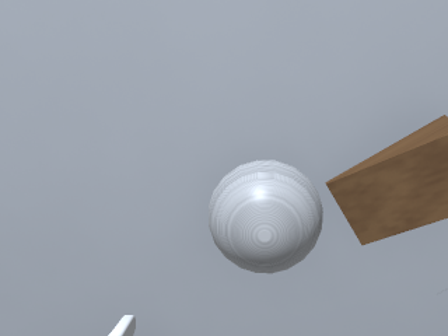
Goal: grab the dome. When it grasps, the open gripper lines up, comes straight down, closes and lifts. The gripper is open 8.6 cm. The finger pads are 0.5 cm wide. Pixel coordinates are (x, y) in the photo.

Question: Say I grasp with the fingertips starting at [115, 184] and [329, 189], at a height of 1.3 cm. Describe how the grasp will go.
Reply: A finger catches its edge, and pushes it aside.
